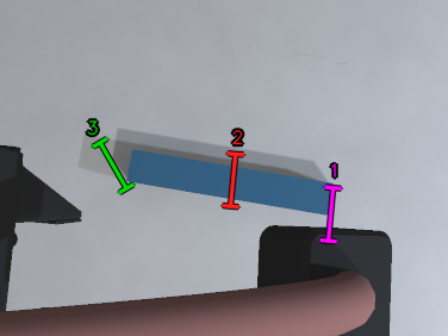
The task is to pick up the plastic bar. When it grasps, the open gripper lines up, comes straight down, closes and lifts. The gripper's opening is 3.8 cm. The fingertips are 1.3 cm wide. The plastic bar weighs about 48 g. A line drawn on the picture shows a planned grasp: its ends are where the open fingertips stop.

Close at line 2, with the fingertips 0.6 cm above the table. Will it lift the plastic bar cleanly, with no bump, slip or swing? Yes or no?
Yes
